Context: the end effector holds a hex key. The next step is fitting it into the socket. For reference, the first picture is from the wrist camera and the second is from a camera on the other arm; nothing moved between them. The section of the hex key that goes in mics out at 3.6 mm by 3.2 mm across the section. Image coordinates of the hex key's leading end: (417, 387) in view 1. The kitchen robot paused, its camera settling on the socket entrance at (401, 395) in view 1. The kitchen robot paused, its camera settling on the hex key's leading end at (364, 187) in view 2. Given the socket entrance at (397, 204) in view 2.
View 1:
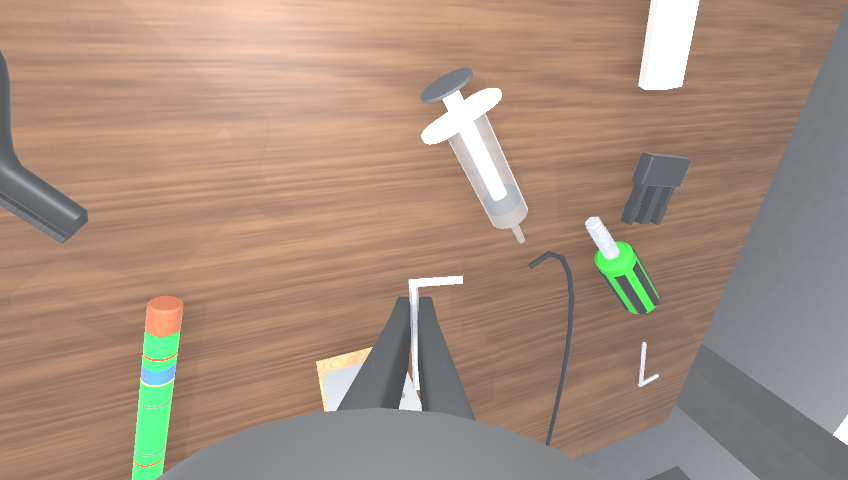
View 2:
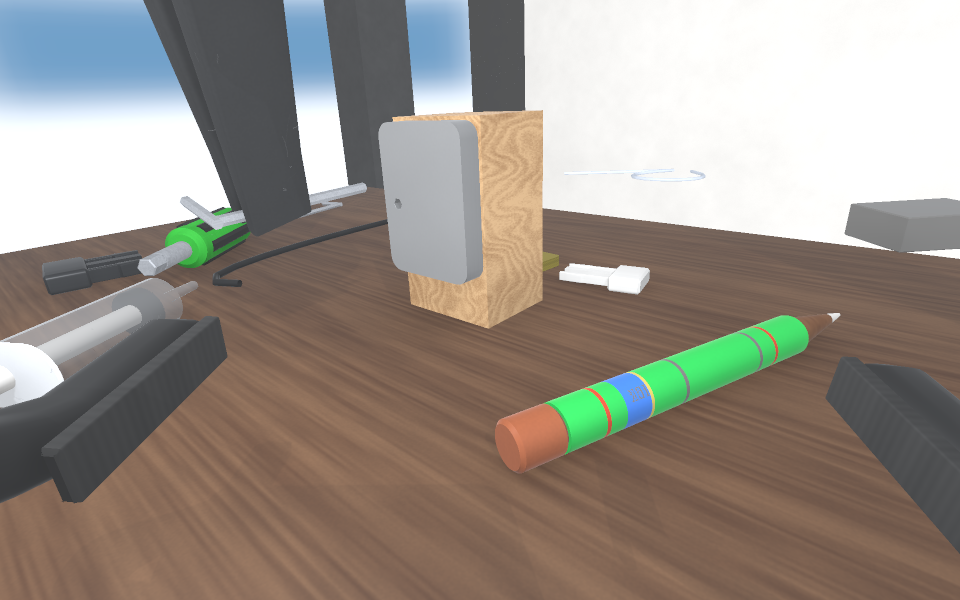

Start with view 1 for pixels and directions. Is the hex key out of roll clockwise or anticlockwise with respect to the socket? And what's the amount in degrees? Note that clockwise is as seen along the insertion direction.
Hard to tell from this view: probably between 26° clockwise and 5° anticlockwise. A closer look or another angle would help.

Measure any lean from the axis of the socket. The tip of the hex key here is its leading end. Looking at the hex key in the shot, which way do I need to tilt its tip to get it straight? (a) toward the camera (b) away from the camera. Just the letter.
b

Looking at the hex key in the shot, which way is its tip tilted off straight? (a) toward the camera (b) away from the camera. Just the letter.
a

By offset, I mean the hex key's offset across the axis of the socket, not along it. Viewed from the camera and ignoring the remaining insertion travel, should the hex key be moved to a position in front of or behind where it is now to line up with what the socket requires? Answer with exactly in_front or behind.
behind
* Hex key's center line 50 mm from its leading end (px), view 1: (413, 296)
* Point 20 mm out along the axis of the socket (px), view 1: (399, 364)
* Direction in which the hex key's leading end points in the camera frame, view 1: [0.02, 0.90, 0.43]
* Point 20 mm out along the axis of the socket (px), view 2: (356, 213)
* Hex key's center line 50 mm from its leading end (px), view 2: (235, 217)
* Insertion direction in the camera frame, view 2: [0.66, -0.30, 0.69]
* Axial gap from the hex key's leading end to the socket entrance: 10.7 mm
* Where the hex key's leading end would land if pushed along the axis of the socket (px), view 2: (386, 183)
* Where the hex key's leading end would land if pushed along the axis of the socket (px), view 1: (417, 403)

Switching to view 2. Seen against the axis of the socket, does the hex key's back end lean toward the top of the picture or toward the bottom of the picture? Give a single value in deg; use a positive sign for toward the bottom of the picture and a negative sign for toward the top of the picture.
2

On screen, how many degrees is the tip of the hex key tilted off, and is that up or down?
2°, up
